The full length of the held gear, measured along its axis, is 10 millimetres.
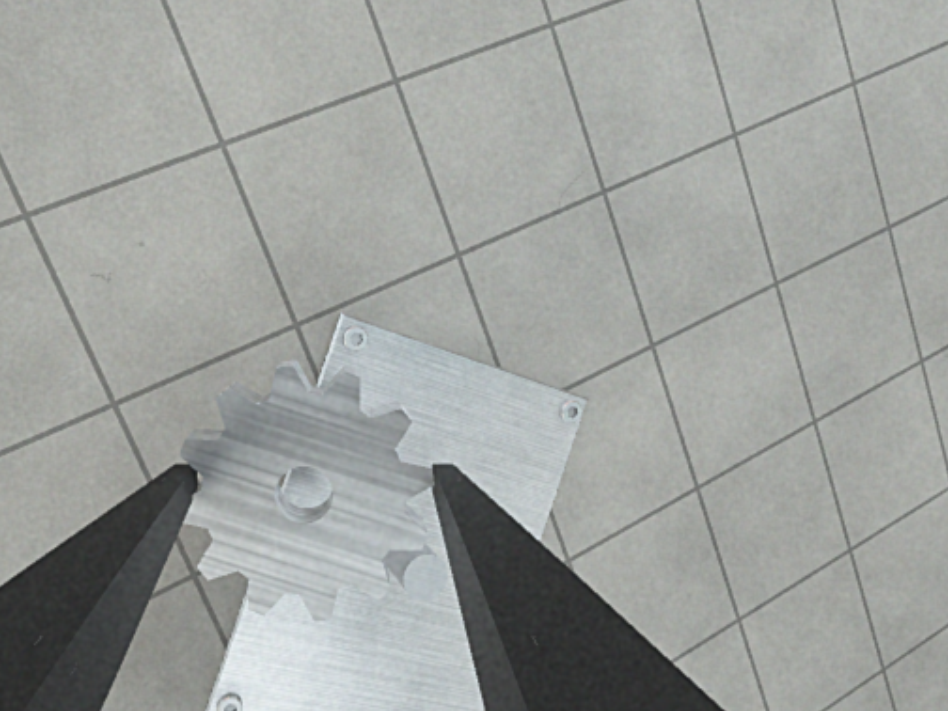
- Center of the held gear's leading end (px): (306, 481)
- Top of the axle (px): (425, 577)
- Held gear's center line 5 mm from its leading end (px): (305, 488)
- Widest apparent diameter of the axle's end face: 48 px
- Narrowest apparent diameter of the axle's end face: 42 px
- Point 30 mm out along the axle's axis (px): (479, 638)
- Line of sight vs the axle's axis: 32 degrees
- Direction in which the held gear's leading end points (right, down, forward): [0.00, -0.07, 1.00]
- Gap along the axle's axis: 7.5 mm
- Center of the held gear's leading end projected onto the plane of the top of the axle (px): (300, 472)
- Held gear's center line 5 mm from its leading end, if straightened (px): (311, 488)
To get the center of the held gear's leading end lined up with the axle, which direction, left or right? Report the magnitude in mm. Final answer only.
Right, 31.9 mm
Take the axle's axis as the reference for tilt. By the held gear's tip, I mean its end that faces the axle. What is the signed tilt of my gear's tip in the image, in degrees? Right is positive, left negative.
15°
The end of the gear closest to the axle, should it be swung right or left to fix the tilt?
It should be swung left.
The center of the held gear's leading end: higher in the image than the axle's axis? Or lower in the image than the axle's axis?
Higher
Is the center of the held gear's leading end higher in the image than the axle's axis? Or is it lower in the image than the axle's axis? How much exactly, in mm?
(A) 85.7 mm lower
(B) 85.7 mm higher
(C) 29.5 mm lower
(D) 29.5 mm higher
D
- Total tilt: 15 degrees
